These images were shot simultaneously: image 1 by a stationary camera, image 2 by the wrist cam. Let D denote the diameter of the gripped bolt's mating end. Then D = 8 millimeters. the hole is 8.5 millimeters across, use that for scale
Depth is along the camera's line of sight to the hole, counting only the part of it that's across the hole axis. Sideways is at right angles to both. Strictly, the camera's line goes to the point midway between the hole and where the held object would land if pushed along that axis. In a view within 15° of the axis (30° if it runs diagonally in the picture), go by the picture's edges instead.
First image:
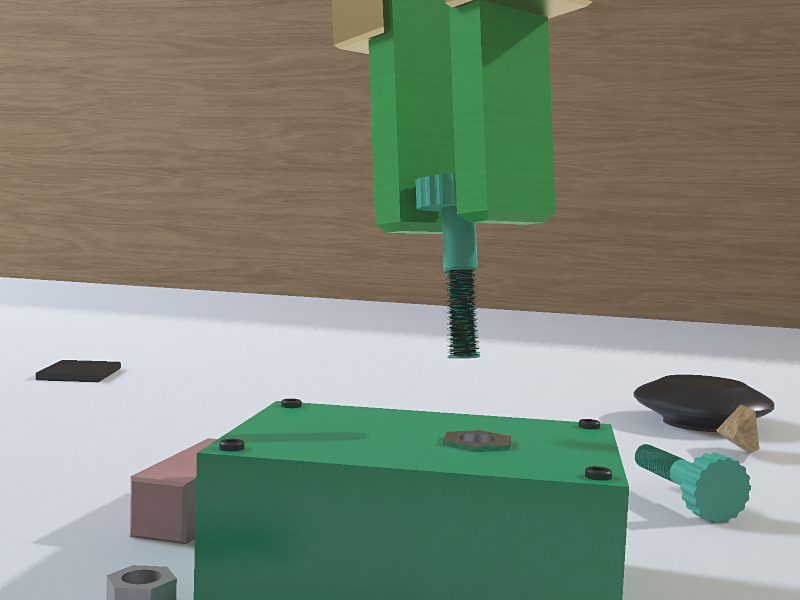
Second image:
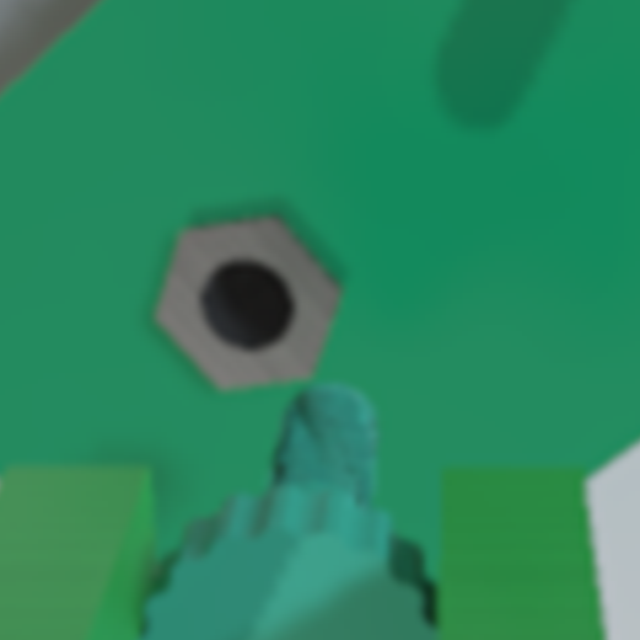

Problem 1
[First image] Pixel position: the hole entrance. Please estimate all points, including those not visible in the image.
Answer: (477, 438)
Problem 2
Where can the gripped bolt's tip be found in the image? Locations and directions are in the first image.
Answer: (464, 357)
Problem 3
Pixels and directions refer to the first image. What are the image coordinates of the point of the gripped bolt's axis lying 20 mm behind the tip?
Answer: (460, 270)
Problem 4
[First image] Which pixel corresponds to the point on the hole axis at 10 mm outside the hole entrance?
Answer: (479, 393)
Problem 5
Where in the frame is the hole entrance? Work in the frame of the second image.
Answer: (247, 305)
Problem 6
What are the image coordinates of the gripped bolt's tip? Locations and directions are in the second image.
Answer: (329, 427)
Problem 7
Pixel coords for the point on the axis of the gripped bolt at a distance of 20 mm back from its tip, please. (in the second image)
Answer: (312, 528)
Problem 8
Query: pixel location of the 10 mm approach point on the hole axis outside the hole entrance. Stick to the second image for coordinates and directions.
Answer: (221, 342)
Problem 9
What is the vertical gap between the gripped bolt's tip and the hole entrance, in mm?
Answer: 16
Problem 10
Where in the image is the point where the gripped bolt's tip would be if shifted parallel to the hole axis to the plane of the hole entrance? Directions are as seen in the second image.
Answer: (363, 361)
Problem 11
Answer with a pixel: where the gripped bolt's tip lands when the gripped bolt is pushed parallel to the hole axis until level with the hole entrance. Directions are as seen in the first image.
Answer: (460, 427)
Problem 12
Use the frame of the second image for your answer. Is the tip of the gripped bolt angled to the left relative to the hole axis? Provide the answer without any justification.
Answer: yes
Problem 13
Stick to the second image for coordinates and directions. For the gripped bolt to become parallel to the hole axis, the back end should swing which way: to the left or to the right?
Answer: left
